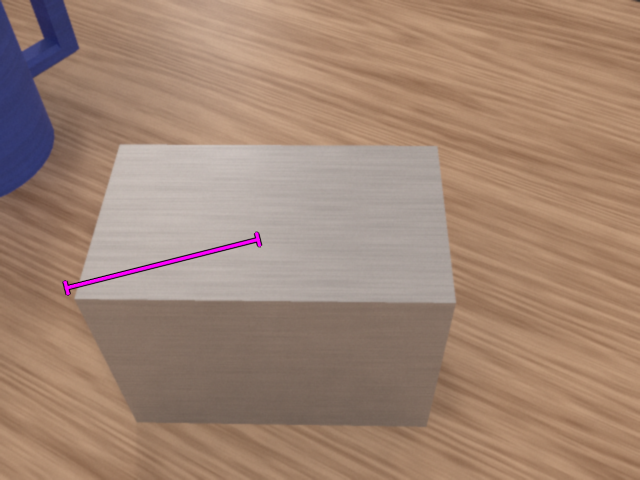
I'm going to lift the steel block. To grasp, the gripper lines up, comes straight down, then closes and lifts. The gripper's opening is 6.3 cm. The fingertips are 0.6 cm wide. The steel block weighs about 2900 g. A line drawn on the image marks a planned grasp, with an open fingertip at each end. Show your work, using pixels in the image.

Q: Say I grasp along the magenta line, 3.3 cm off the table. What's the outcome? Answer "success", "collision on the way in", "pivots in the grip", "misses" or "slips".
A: Open fingertips: (66, 287) and (258, 239)
Way in: a finger hits the steel block at (250, 151).
Answer: collision on the way in
